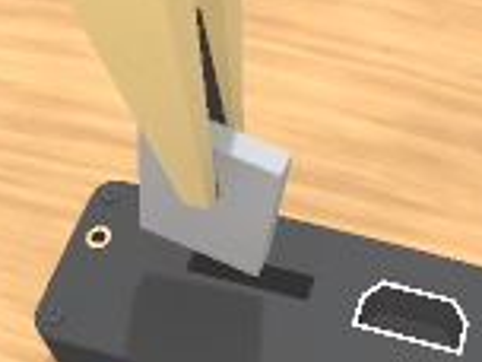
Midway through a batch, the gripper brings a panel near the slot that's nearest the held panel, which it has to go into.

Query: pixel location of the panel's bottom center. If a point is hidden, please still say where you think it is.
(203, 241)
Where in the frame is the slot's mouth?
(250, 273)
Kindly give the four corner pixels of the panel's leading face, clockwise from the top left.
(152, 207), (267, 256), (257, 277), (140, 227)
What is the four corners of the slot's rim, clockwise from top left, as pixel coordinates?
(195, 247), (315, 276), (307, 300), (185, 270)
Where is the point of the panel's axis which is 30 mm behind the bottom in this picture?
(212, 162)
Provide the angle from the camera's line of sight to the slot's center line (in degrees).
31°
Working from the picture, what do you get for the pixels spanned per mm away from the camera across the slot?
3.7
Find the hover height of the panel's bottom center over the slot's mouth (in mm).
9.5 mm
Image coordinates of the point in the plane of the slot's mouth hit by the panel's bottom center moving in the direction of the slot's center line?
(207, 264)
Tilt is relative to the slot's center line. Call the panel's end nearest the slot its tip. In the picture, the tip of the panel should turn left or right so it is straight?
right
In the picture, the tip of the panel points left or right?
left
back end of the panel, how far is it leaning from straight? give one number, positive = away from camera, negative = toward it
-4°
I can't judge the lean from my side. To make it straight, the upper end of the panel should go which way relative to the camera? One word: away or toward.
away
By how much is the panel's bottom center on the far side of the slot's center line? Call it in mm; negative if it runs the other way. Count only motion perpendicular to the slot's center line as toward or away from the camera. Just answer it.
+4.1
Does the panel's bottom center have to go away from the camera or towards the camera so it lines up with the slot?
towards
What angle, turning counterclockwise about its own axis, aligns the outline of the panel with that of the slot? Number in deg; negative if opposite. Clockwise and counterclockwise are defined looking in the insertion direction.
+6
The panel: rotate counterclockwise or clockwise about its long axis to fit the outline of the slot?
counterclockwise
